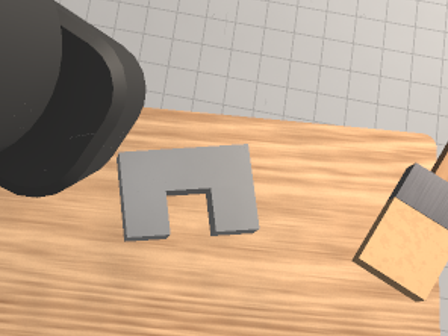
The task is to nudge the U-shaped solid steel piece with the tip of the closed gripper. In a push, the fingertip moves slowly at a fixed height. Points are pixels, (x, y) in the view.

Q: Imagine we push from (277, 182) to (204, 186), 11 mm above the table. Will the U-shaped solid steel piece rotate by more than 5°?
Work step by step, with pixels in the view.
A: In the view, it goes mostly left.
The center of mass is at (185, 188).
The push's line passes through the center of mass.
Pushing left, through the center of mass, slides it with almost no turn.
Answer: No.
